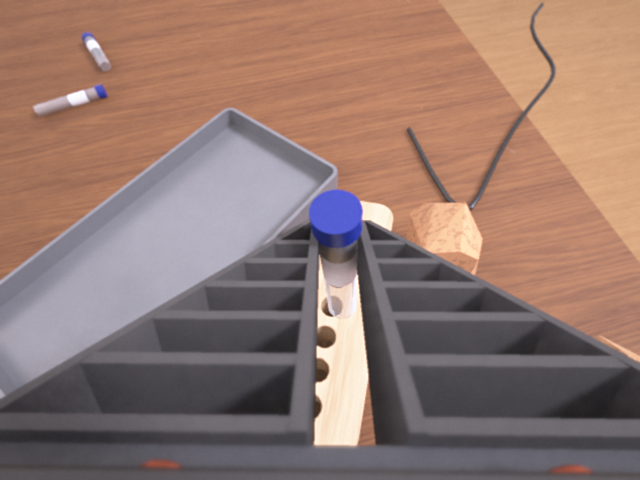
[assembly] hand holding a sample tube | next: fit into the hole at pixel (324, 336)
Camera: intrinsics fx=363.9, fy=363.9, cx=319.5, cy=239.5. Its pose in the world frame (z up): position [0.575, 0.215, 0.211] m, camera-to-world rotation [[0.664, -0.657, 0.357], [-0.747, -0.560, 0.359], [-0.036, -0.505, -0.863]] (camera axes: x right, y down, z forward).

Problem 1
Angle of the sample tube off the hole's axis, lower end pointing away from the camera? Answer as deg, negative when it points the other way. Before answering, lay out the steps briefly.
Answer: If it were straight, the sample tube would be seen about 20° from end-on
It's seen about 20° from end-on
Its top leans 20 - 20 = 0°
So: 0
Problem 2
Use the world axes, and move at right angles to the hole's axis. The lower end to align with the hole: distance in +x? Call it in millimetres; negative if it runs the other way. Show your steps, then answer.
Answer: Move right ≈ -7.1 mm, along [0.67, -0.74, 0.00]
Move away from the camera ≈ 0.6 mm, along [0.74, 0.67, 0.00]
x: -7.1 × 0.67 + 0.6 × 0.74 = -4.3 mm
So: -4.3
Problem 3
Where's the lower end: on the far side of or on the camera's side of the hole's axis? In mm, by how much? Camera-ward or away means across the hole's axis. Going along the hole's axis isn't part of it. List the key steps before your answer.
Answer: Lower end at [342, 306], hole at [324, 336]
Gap along the axis ≈ 39.7 mm
Pushed straight in, it lands at [340, 337]
Its miss has a component of 1.4 px towards the camera
Scale that way ≈ 2.26 px/mm
Offset = 1.4 / 2.26 = 0.6 mm
So: 0.6 mm to the camera's side
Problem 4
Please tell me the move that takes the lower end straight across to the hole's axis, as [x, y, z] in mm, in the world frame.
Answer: [-4.3, 5.7, 0.0]
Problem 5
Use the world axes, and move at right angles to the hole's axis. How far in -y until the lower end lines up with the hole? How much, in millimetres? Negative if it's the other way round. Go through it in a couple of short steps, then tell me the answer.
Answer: Move right ≈ -7.1 mm, along [0.67, -0.74, 0.00]
Move away from the camera ≈ 0.6 mm, along [0.74, 0.67, 0.00]
y: -7.1 × -0.74 + 0.6 × 0.67 = 5.7 mm
So: -5.7
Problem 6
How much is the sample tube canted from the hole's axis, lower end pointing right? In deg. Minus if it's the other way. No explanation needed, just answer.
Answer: 2
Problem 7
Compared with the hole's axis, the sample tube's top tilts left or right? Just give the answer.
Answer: left
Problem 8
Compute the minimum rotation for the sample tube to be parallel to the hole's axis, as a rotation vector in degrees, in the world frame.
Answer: [2, 1, 0]
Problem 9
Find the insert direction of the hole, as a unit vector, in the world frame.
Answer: [0.00, 0.00, -1.00]
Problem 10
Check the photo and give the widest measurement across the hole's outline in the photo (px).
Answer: 23
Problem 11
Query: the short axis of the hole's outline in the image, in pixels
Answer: 23
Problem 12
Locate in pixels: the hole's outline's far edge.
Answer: [324, 325]
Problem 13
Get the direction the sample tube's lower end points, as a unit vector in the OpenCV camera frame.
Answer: [0.08, 0.51, 0.86]
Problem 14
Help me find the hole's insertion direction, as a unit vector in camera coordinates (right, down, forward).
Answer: [0.04, 0.50, 0.86]
